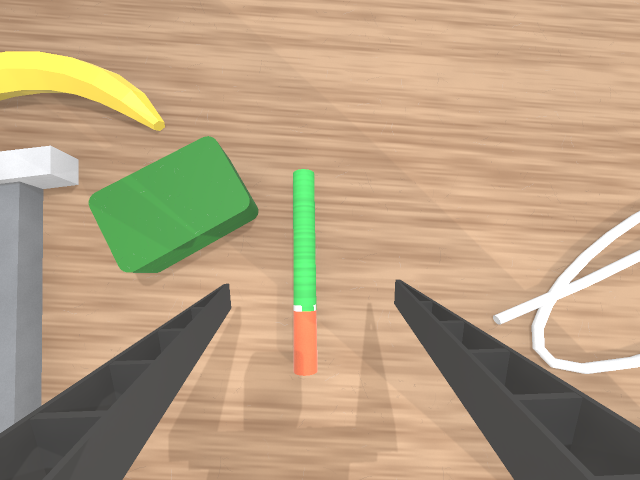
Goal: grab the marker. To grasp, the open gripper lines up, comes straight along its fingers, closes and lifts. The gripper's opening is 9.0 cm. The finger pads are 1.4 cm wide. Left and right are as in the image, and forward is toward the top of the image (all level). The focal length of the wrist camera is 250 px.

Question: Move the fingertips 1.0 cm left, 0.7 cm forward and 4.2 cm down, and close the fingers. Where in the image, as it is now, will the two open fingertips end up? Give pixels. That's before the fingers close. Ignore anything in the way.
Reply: (236, 281) and (362, 278)

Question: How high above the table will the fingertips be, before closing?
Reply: 0.7 cm

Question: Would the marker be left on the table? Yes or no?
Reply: No

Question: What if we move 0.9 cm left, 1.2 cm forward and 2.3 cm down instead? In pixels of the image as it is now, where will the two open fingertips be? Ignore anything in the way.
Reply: (228, 274) and (368, 271)

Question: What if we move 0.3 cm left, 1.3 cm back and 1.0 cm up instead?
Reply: (217, 323) and (396, 318)

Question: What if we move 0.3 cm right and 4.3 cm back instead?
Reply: (231, 379) and (403, 373)

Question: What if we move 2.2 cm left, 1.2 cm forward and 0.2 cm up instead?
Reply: (189, 273) and (355, 269)
